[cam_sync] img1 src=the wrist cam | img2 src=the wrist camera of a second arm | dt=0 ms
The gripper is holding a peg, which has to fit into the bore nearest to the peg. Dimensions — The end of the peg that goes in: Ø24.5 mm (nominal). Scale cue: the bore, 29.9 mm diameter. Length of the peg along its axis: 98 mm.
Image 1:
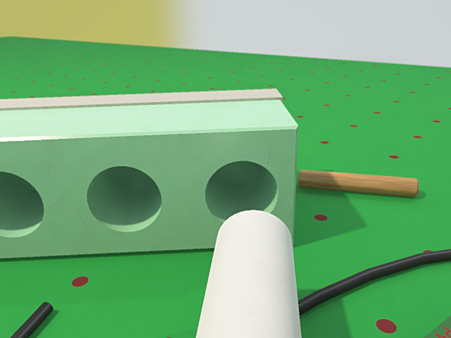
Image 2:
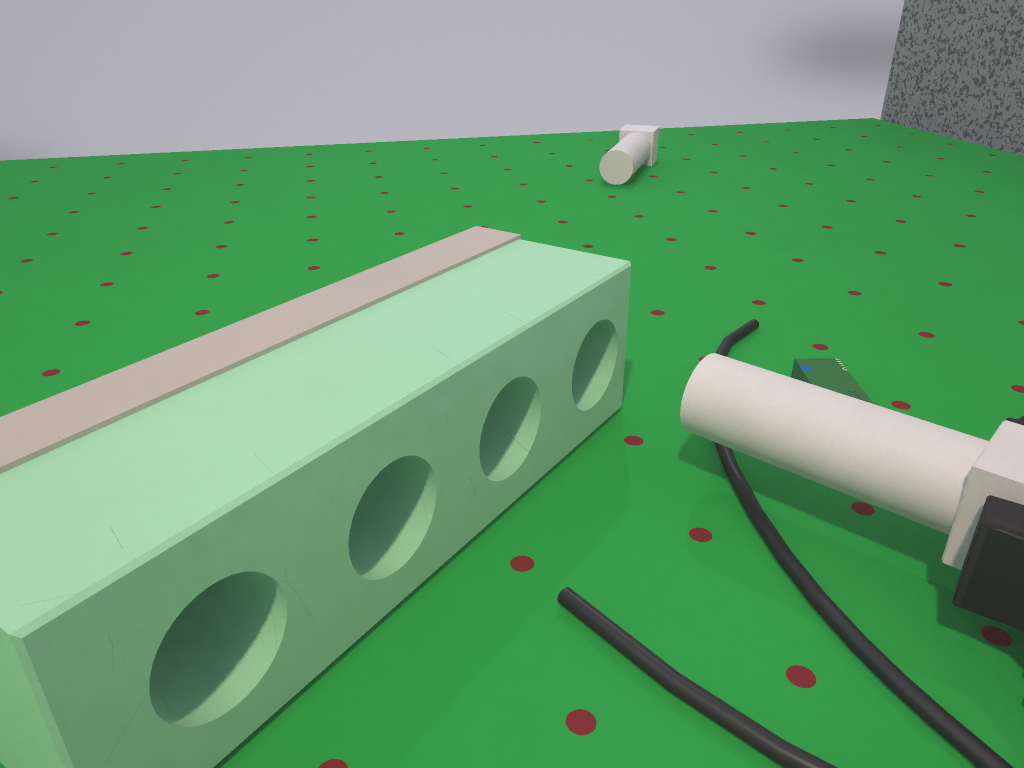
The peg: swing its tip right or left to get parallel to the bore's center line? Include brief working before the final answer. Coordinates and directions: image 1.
Tip at [254, 243]
30 mm back along its center line: [250, 308]
If it were straight, that would be at [266, 308]
The difference has a component of 15.9 px left
At about 3.88 px/mm, that's 15.9 / 3.88 = 4.1 mm
Its back end leans asin(4.1 / 30) = 8° that way, so its tip points right
=> Left
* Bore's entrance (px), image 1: [241, 194]
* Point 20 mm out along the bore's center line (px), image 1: [246, 219]
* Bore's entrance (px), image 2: [595, 365]
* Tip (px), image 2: [702, 392]
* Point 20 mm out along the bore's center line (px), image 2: [653, 381]
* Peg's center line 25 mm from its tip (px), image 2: [782, 421]
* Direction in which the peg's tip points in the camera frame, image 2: [-0.74, -0.31, 0.59]
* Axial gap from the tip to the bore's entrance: 35.2 mm
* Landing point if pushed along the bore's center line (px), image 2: [597, 363]
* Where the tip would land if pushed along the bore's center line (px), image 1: [245, 194]
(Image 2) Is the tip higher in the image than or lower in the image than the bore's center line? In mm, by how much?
0.6 mm higher
